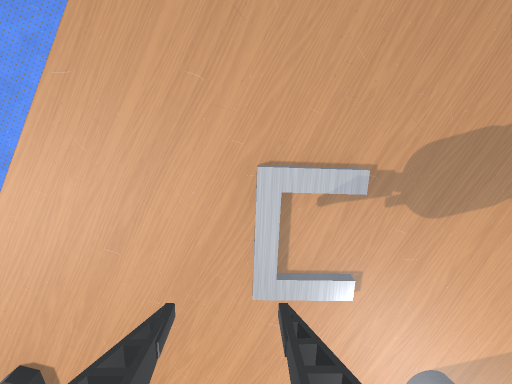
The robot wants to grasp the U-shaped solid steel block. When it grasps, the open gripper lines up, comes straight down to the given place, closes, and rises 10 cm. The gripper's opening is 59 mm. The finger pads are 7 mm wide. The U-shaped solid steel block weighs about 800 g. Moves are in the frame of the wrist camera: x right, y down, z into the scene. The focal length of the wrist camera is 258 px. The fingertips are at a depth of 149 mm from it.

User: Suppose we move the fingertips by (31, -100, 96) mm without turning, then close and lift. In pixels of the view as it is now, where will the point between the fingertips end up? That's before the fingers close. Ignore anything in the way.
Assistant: (270, 158)

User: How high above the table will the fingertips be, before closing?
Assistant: 8 mm

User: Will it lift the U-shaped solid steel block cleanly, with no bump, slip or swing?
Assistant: No
